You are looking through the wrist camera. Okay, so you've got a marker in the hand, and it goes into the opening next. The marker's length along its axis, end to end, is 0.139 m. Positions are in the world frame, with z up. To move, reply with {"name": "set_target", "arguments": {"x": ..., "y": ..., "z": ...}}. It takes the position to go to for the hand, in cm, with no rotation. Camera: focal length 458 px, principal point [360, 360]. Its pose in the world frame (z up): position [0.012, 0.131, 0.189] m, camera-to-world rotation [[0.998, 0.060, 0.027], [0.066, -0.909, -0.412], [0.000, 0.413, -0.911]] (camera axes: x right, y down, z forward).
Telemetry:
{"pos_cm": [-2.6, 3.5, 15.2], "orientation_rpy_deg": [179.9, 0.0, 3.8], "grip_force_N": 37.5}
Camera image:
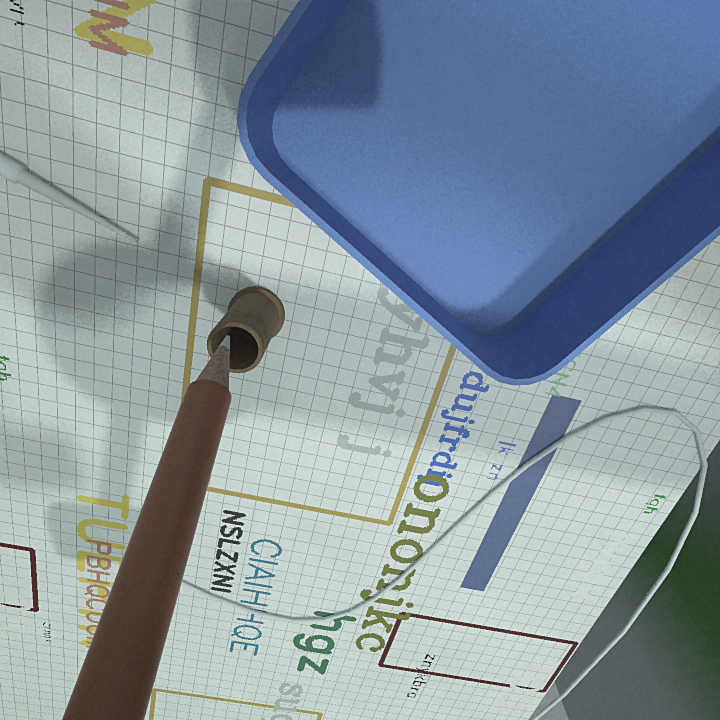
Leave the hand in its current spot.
{"name": "set_target", "arguments": {"x": -2.6, "y": 3.5, "z": 15.2}}
